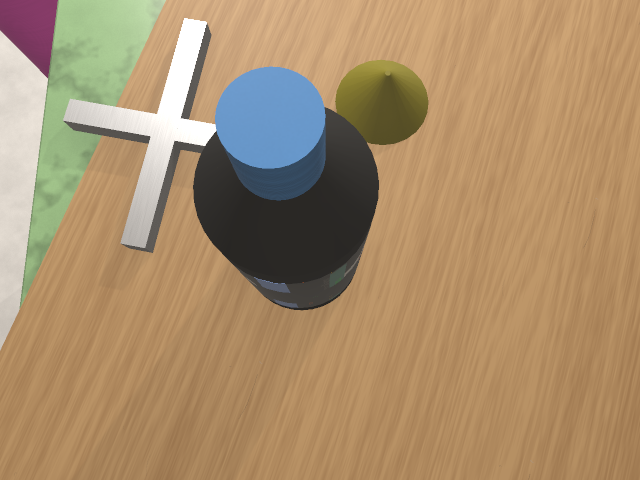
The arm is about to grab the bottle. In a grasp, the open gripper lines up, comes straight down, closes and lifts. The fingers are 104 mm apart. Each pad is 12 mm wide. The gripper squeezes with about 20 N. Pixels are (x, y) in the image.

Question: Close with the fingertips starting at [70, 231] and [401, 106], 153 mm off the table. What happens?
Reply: It's held firmly, and lifts cleanly.
